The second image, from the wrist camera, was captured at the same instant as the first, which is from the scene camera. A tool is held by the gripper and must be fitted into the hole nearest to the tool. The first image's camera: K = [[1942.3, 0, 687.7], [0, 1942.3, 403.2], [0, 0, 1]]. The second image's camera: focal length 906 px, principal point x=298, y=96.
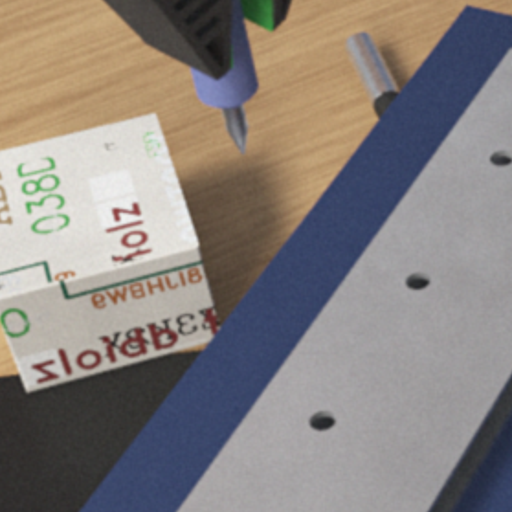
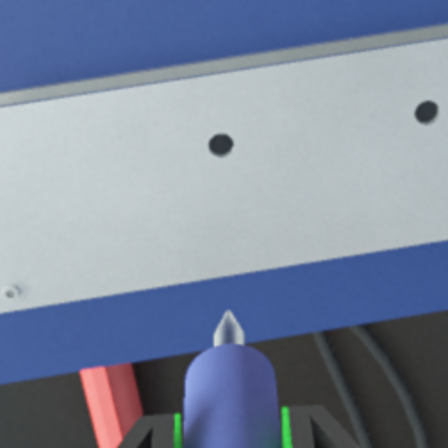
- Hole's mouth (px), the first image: x=322, y=420
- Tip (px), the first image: x=243, y=153
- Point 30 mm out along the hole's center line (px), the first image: x=302, y=331
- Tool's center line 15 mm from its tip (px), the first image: x=229, y=95
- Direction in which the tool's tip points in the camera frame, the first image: [0.01, 0.67, 0.74]
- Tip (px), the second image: x=228, y=312
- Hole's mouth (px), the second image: x=221, y=145
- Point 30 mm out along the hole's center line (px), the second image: x=222, y=201
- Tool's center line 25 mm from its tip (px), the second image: x=232, y=420
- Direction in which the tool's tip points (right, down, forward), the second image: [-0.09, -0.34, 0.94]
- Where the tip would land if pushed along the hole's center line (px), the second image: x=221, y=124
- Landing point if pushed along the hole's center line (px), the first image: x=304, y=412
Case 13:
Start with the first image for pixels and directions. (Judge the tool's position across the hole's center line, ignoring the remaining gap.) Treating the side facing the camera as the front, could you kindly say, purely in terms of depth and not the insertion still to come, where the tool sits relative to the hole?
Behind it
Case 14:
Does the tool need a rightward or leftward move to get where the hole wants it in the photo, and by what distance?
Rightward, 3.5 mm
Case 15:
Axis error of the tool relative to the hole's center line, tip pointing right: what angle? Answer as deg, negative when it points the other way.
0
